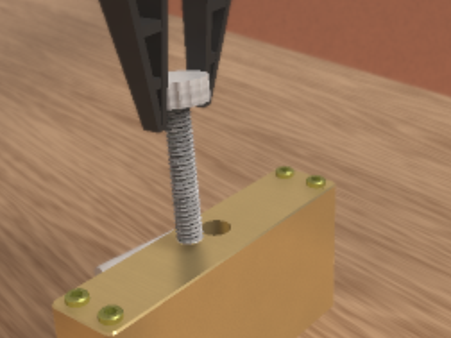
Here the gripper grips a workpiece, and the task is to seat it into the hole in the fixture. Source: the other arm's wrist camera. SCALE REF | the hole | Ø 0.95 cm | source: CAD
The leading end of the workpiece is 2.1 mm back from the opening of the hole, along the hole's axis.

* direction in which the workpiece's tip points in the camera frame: [0.08, 0.96, 0.26]
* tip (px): (190, 239)
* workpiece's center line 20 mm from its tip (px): (183, 173)
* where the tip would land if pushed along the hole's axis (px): (190, 246)

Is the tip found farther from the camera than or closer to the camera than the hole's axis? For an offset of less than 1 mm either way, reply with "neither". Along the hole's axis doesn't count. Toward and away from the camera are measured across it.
closer
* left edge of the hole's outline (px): (199, 228)
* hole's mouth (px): (215, 227)

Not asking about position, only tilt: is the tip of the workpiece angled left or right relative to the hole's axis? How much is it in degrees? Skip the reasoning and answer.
2° right

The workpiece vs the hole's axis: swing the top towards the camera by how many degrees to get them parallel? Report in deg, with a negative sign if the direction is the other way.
8

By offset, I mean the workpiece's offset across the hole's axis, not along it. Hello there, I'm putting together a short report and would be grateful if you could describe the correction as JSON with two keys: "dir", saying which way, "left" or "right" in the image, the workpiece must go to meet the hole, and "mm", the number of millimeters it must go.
{"dir": "right", "mm": 7.7}

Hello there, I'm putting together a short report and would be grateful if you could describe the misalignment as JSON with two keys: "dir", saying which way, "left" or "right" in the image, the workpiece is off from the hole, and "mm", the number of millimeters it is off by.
{"dir": "left", "mm": 7.7}
